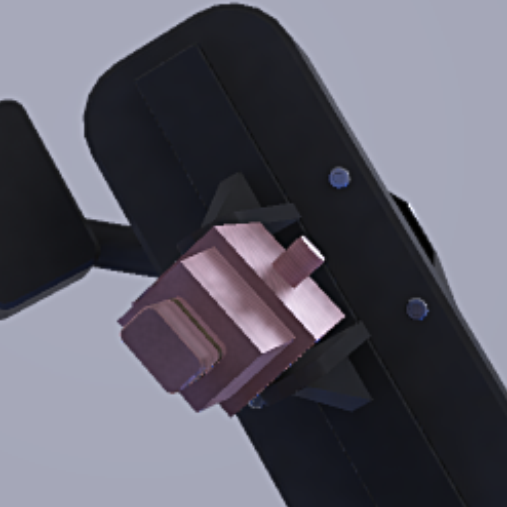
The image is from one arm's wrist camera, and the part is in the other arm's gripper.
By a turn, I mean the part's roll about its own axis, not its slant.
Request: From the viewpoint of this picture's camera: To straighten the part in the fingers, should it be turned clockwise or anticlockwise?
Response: Clockwise
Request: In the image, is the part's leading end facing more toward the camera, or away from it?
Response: Toward
